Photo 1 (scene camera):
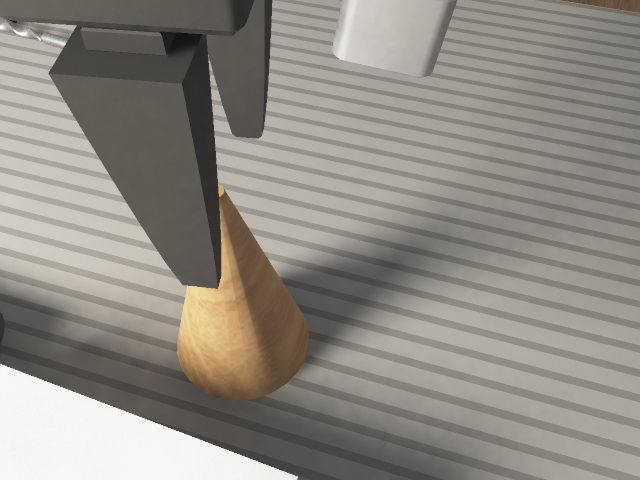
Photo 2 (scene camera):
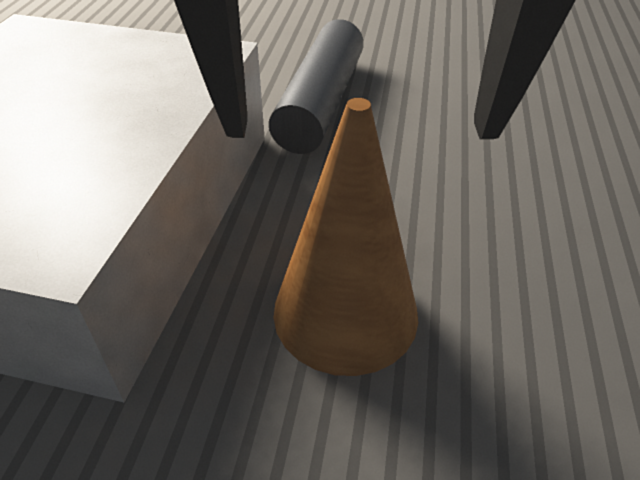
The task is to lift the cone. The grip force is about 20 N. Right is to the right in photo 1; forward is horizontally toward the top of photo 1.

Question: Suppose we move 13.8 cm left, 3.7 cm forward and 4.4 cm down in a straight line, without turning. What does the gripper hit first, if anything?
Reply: Nothing
